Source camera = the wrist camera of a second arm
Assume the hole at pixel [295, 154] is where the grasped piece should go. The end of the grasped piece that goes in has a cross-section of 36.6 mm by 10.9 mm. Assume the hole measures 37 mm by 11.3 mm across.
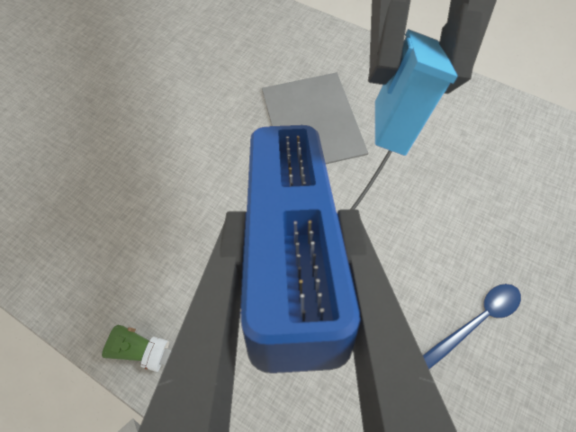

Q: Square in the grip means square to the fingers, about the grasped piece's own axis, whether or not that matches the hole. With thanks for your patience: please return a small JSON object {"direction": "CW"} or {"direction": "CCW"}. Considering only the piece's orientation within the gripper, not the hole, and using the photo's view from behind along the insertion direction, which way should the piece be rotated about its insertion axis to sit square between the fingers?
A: {"direction": "CCW"}
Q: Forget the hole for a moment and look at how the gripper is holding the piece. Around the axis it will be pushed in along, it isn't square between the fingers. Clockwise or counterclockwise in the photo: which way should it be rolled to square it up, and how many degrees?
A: counterclockwise, 3.3 degrees
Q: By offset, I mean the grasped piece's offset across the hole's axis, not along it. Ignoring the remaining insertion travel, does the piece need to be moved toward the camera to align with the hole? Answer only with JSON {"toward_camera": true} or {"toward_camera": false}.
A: {"toward_camera": true}
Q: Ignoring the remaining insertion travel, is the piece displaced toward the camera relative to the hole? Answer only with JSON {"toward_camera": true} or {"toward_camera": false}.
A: {"toward_camera": false}
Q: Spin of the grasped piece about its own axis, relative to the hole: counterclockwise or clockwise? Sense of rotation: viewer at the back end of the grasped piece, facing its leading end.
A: Clockwise
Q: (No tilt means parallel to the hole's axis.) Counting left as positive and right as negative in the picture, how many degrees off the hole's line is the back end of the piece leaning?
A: -16.9°
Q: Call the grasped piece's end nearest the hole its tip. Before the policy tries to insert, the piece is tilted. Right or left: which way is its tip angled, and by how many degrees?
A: Left, 16.9 degrees
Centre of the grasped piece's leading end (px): (388, 126)
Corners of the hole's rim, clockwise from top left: (277, 129), (306, 128), (316, 185), (281, 187)
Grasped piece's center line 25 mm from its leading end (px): (426, 55)
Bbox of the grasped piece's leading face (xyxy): [374, 101, 406, 157]
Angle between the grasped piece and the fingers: 37.4°
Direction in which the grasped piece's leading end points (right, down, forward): [-0.27, 0.70, 0.66]
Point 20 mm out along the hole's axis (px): (294, 101)
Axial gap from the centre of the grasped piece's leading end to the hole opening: 7.1 mm
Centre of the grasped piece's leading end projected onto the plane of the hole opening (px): (385, 143)
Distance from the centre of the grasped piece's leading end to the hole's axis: 34.0 mm
